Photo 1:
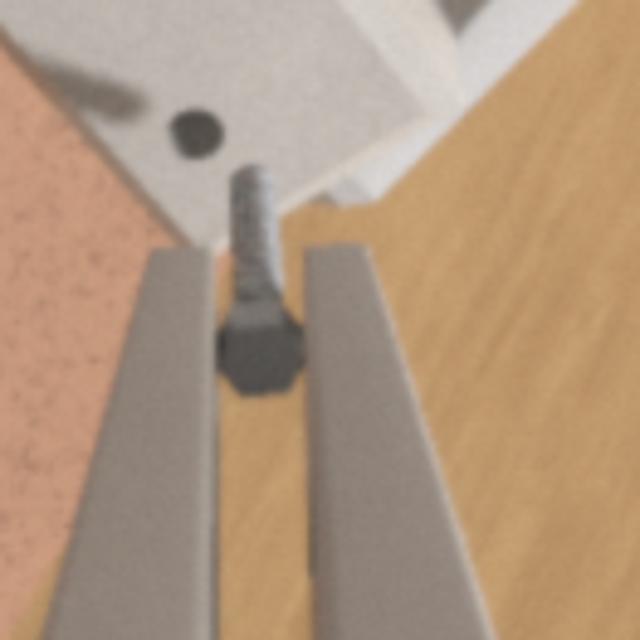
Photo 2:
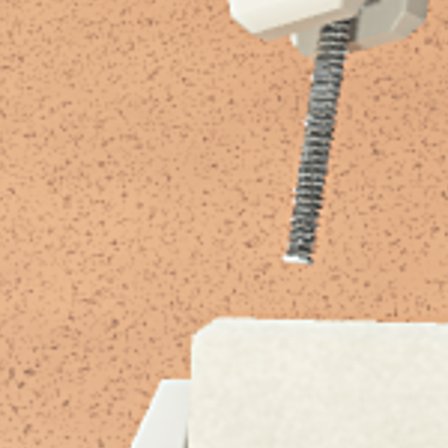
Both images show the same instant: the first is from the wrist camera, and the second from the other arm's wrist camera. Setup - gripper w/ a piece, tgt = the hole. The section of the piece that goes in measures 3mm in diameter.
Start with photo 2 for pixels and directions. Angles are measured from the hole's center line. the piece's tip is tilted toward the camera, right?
no
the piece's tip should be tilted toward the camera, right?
yes
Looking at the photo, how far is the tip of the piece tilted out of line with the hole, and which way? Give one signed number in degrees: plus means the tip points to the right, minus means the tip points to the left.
-6.8°
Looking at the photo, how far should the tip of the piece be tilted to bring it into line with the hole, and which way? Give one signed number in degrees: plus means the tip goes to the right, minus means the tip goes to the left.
6.8°
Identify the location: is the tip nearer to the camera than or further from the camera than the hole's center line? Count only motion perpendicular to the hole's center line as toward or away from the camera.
nearer
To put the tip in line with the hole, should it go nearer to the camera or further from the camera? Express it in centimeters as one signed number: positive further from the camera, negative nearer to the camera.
0.29
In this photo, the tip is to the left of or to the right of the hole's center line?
left
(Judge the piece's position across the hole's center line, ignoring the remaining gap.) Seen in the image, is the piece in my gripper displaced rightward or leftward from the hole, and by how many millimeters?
Leftward, 2.2 mm
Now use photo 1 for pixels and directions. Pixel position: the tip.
[252, 183]
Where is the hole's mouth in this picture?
[195, 134]
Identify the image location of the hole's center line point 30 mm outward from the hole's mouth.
[191, 401]
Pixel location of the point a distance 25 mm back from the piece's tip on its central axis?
[260, 350]
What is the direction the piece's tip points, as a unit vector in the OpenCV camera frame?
[0.00, -0.42, 0.91]
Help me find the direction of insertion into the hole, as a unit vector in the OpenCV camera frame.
[0.01, -0.56, 0.83]
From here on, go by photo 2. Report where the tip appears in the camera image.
[298, 262]
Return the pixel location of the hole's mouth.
[319, 341]
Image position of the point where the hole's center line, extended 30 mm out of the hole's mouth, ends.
[331, 21]
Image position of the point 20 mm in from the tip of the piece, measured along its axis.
[332, 41]
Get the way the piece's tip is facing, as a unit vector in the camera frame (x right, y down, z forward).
[-0.16, 0.99, 0.03]
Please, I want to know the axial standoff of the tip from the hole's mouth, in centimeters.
0.67 cm
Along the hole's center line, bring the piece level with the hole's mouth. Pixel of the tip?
[295, 336]
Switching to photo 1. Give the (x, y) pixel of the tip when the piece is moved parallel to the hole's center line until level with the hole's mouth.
[250, 131]
